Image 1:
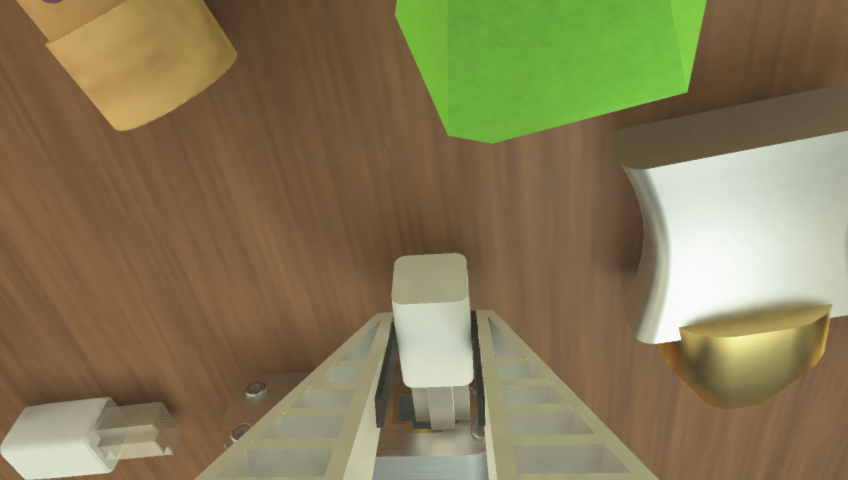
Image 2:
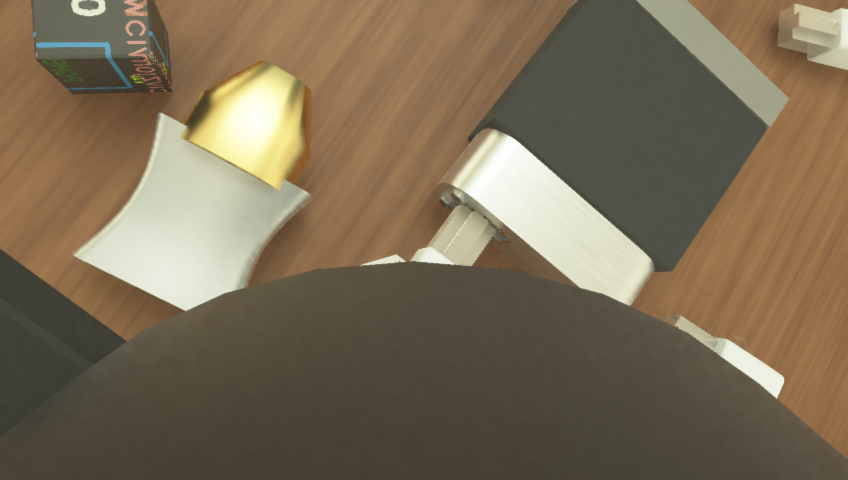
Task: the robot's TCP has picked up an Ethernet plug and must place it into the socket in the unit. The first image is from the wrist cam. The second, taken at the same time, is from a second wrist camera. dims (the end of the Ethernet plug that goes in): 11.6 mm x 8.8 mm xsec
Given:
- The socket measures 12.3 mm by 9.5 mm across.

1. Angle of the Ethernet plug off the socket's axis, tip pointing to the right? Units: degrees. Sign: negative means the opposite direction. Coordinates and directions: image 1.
+2
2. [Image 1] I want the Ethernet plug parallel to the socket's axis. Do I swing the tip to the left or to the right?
left
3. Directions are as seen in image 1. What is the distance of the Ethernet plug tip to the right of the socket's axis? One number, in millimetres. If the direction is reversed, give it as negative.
+3.9
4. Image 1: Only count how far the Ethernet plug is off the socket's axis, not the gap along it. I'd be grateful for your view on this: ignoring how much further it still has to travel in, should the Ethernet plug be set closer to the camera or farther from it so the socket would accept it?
farther
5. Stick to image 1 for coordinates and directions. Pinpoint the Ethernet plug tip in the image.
x=443, y=408
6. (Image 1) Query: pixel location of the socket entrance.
x=425, y=407
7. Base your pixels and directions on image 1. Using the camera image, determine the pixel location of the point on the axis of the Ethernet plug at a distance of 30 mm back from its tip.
x=432, y=307
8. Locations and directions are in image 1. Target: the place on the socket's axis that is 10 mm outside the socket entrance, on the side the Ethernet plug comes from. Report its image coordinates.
x=422, y=376
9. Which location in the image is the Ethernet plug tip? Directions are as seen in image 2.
x=476, y=218
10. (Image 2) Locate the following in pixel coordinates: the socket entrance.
x=486, y=226
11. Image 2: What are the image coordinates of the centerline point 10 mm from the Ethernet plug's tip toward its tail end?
x=454, y=247
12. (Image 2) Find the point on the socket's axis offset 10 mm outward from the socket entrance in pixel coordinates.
x=465, y=255
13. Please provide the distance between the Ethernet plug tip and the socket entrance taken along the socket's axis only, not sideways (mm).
0.3 mm
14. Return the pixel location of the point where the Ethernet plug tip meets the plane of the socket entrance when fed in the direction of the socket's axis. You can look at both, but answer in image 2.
x=476, y=217
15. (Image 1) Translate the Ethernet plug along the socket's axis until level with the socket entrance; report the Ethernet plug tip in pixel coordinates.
x=443, y=409
